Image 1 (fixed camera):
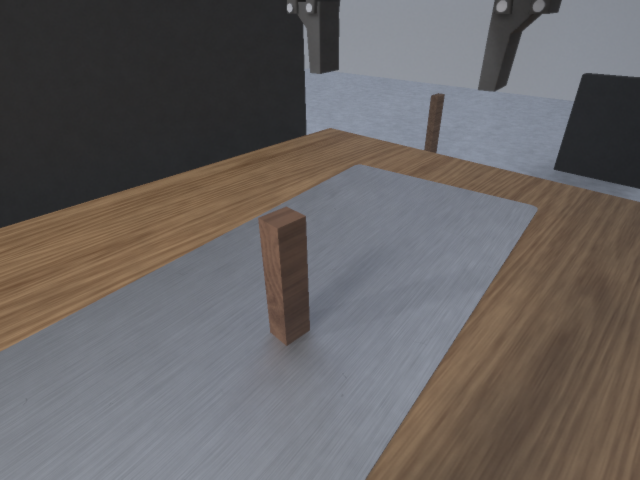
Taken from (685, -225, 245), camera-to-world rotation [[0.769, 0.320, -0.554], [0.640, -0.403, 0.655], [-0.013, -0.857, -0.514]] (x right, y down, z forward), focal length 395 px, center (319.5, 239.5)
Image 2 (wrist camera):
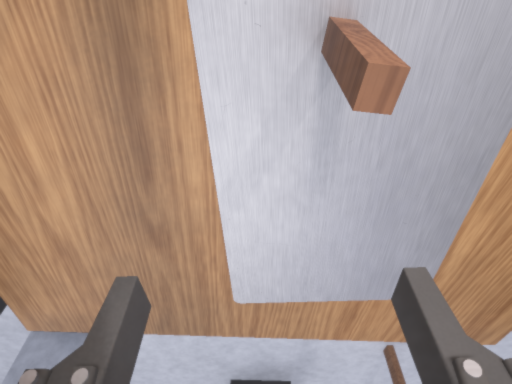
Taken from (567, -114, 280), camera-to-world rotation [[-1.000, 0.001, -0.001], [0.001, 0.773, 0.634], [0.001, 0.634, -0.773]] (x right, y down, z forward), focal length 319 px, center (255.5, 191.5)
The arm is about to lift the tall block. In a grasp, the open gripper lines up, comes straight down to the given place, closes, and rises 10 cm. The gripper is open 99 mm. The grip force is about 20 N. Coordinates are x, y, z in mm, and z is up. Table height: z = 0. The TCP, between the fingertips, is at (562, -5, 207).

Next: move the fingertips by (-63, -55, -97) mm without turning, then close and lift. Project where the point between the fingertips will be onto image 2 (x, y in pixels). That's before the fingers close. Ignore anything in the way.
(386, 65)

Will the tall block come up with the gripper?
Yes
